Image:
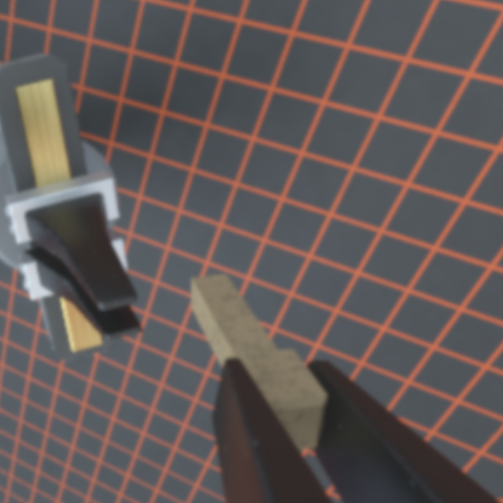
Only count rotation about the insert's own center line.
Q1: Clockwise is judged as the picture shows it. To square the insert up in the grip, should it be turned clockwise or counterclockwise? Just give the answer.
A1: Clockwise
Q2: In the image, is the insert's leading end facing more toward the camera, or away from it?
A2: Away
